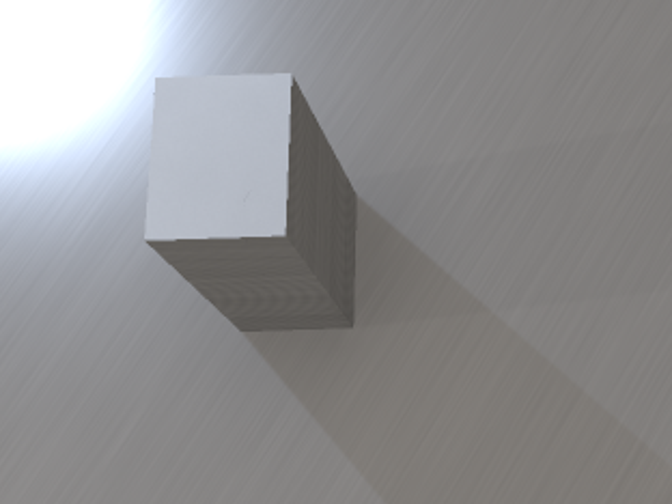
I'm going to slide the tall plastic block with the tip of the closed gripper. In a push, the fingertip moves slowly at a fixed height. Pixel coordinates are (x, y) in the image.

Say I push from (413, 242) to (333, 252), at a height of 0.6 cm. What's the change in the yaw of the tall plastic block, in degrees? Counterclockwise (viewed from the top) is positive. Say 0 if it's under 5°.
0

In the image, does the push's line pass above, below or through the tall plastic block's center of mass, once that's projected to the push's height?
Through it

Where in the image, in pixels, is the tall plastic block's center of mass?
(264, 214)

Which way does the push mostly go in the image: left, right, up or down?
left
